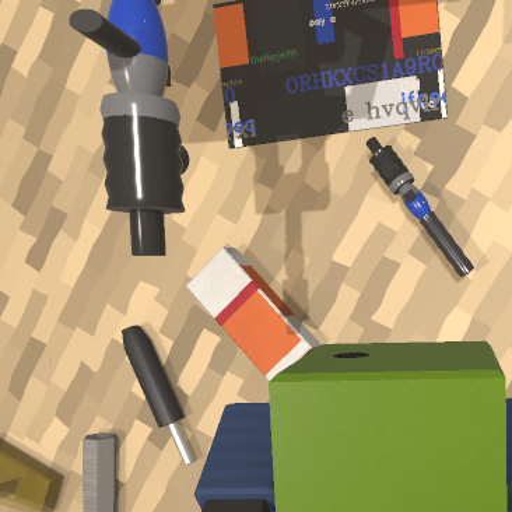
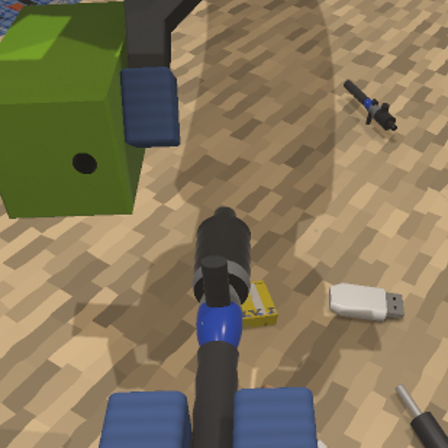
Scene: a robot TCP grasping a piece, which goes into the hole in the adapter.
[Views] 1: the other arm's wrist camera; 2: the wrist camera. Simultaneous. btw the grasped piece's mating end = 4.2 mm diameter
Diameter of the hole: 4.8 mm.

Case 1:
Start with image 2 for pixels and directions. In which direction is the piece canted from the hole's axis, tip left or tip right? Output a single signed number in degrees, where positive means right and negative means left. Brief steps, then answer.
Tip at (224, 215)
30 mm back along its center line: (218, 336)
If it were straight, that would be at (220, 333)
The difference has a component of 0.8 px left
At about 6.48 px/mm, that's 0.8 / 6.48 = 0.1 mm
Its tail end leans asin(0.1 / 30) = 0° that way
Answer: 0
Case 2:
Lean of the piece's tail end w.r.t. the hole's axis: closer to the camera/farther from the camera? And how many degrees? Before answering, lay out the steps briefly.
Tip at (224, 215)
30 mm back along its center line: (218, 336)
If it were straight, that would be at (220, 333)
The difference has a component of 3.3 px farther from the camera
At about 4.57 px/mm, that's 3.3 / 4.57 = 0.7 mm
Its tail end leans asin(0.7 / 30) = 1° that way, so its tip points closer to the camera
Answer: 1 deg farther
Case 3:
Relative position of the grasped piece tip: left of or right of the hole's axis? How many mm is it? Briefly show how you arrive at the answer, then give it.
Tip at (224, 215), hole at (84, 163)
Gap along the axis ≈ 13.7 mm
Pushed straight in, it lands at (226, 174)
Its miss has a component of 141.4 px right
Scale that way ≈ 5.14 px/mm
Offset = 141.4 / 5.14 = 27.5 mm
Answer: 27.5 mm right
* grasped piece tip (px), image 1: (149, 255)
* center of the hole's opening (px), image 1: (351, 355)
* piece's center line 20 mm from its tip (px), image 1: (140, 104)
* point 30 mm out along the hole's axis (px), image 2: (53, 263)
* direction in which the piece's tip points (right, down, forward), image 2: [0.01, -0.74, 0.67]
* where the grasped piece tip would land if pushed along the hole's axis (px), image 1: (156, 355)
